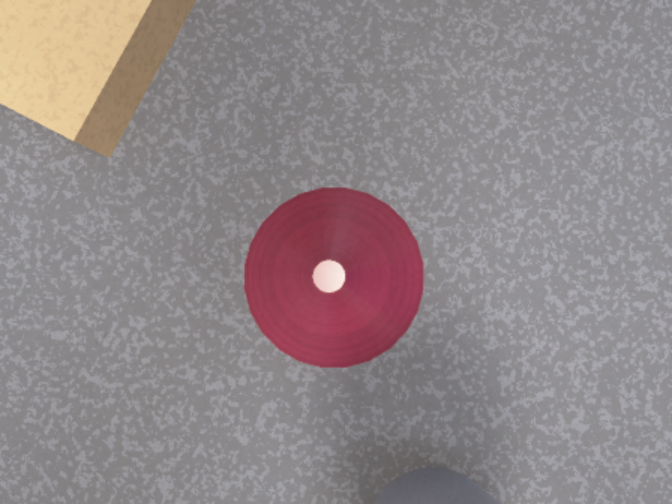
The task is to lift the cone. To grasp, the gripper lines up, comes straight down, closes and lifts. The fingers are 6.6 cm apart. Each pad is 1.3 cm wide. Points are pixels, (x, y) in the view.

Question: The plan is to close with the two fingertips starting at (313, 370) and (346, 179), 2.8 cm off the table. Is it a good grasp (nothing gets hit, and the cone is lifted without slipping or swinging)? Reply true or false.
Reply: false
